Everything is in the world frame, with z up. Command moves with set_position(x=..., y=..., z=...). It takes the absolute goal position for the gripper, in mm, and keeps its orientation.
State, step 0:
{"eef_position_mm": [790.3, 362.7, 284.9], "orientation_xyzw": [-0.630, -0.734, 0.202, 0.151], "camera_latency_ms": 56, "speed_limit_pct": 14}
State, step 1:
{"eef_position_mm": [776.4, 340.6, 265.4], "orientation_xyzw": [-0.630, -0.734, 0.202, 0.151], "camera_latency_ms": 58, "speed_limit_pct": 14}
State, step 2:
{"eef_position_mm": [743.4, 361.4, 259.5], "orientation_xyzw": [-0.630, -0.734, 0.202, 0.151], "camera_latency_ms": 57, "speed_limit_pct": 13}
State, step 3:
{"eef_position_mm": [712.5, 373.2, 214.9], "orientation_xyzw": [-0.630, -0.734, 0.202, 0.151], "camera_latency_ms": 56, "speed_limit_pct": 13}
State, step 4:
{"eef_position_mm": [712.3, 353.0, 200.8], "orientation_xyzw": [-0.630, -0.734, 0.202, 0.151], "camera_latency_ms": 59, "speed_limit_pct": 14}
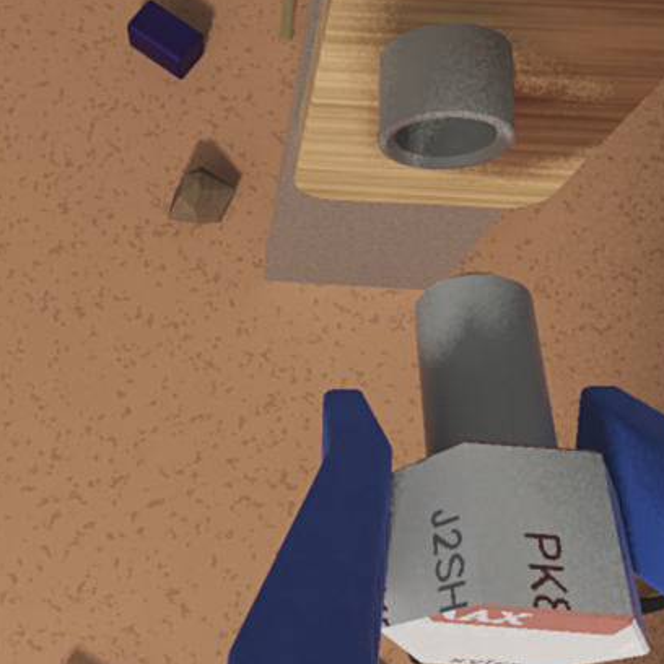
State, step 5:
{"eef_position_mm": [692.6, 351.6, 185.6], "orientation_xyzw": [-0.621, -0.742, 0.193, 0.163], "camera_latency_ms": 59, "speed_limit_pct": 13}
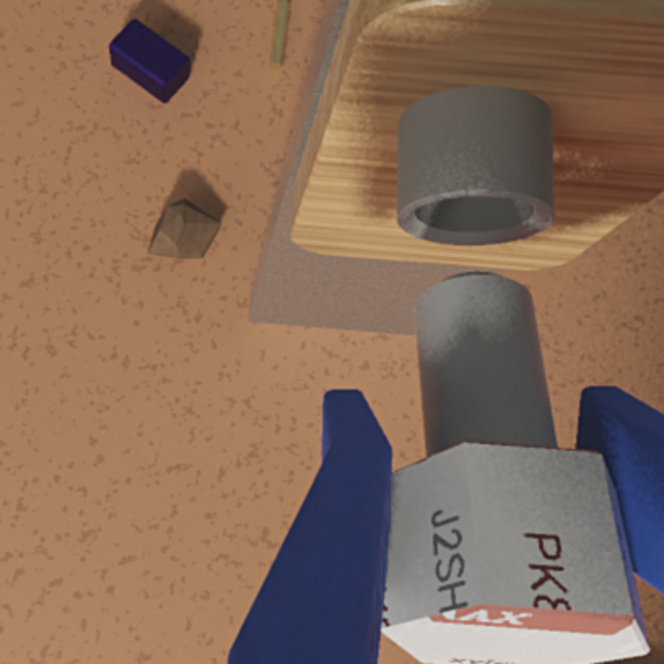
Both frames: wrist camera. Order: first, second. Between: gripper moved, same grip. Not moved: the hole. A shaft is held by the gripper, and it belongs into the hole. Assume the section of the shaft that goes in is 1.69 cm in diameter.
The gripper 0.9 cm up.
set_position(x=692.6, y=351.6, z=194.6)
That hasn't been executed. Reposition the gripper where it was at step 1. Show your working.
Now at [692.6, 351.6, 185.6]
Move by [83.8, -11.0, 79.8]
x: 692.6 + 83.8 = 776.4
y: 351.6 - 11.0 = 340.6
z: 185.6 + 79.8 = 265.4
Final answer: set_position(x=776.4, y=340.6, z=265.4)
